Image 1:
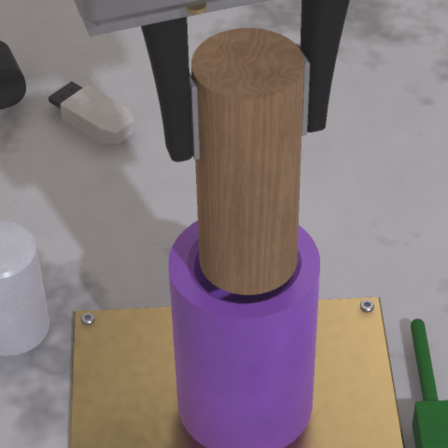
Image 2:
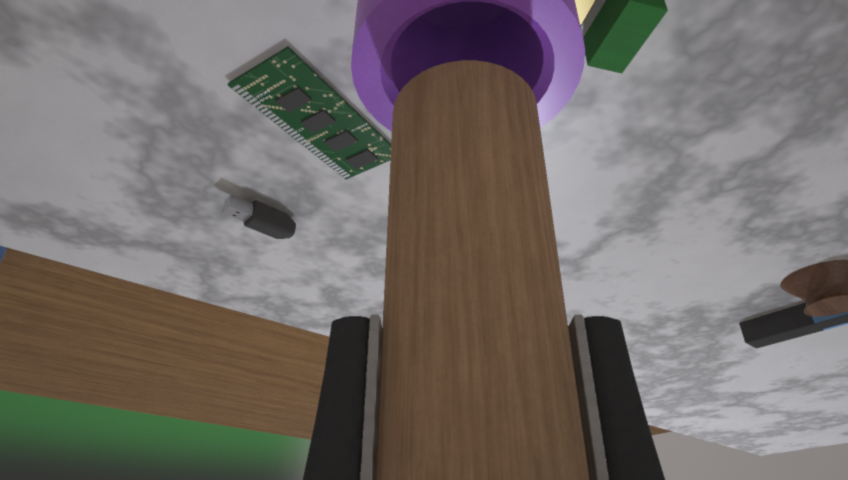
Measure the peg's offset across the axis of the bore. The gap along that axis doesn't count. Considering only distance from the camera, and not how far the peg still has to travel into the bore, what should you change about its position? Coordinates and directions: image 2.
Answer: Move it closer to the camera
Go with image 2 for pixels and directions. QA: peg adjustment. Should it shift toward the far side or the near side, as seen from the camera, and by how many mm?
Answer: Near side, 5.3 mm
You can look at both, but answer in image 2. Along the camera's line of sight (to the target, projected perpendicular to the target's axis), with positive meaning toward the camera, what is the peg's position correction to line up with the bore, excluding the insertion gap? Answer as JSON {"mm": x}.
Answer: {"mm": 5.3}
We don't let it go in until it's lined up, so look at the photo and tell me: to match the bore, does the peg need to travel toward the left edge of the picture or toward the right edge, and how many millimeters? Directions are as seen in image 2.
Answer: Toward the right edge, 0.9 mm
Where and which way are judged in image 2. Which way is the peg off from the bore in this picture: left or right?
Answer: left
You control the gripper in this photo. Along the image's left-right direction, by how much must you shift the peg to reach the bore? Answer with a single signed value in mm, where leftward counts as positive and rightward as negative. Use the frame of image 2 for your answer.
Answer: -0.9 mm
